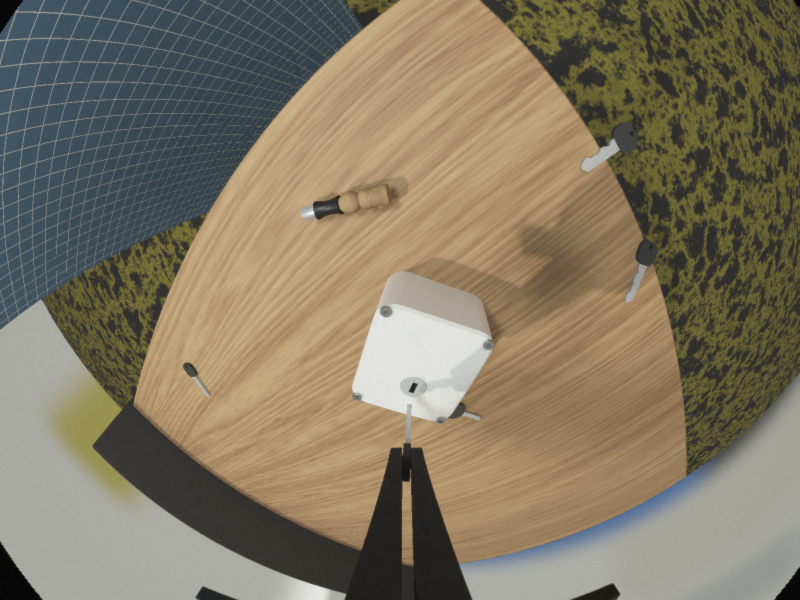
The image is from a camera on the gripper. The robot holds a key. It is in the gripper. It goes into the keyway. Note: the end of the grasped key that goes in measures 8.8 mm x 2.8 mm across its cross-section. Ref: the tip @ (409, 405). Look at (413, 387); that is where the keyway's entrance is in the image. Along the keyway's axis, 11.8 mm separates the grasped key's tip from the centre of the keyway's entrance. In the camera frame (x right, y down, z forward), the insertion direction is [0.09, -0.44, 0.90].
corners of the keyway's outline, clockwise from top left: (413, 382), (418, 383), (413, 393), (408, 391)
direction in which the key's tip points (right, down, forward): [0.04, -0.42, 0.91]
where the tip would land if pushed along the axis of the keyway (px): (411, 391)
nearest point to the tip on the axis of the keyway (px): (411, 401)
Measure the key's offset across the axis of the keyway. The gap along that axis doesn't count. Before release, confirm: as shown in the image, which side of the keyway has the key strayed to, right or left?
Left
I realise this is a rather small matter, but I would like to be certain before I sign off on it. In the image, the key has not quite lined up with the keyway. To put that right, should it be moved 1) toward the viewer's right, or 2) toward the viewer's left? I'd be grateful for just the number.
1
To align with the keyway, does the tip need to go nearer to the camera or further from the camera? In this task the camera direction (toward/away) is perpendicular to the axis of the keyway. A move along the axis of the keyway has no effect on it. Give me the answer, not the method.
nearer
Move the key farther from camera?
No
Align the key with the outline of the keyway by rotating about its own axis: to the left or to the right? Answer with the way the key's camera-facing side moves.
right
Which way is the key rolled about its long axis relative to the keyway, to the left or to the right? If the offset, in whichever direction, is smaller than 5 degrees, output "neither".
left
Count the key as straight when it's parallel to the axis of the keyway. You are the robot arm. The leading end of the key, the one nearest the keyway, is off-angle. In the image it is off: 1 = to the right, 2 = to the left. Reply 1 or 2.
2
